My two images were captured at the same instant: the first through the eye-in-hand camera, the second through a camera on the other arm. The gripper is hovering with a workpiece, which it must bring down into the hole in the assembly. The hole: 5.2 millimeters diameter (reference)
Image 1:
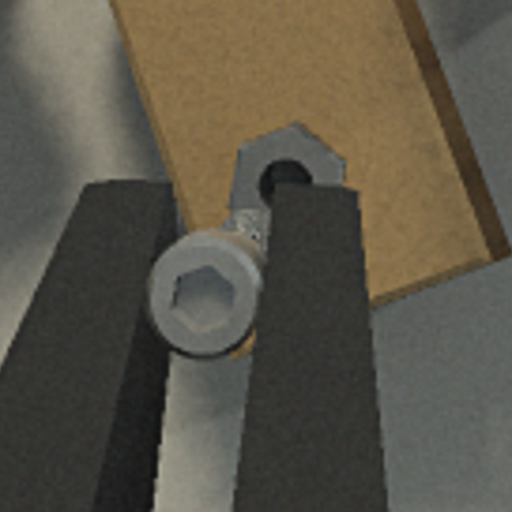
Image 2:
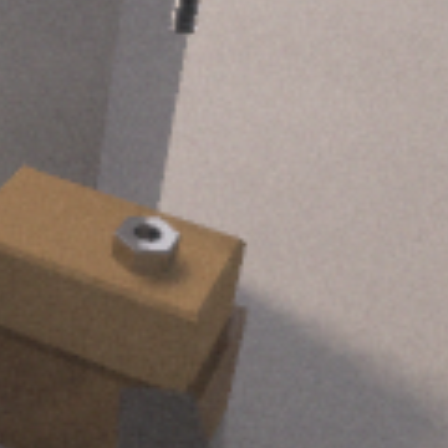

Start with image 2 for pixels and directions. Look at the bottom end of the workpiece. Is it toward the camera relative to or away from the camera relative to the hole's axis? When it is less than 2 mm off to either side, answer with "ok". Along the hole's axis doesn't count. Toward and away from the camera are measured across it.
ok

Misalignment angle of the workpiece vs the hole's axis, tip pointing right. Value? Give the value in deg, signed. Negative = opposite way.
0

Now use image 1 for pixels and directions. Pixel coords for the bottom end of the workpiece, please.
[249, 237]

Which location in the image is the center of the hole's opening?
[286, 186]

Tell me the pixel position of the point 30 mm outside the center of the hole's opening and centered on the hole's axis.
[255, 224]

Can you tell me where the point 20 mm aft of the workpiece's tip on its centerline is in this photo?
[214, 284]

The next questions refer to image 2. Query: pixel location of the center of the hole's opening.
[148, 233]

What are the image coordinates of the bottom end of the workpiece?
[182, 29]

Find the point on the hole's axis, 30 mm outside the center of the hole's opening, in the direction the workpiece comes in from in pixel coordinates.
[173, 81]

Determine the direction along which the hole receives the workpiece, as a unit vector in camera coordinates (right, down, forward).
[-0.08, 0.88, 0.47]

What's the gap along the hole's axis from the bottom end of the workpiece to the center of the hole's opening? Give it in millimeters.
39 mm

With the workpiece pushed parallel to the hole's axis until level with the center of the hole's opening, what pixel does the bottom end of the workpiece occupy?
[148, 231]

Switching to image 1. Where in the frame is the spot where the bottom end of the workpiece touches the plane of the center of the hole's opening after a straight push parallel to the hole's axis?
[291, 184]
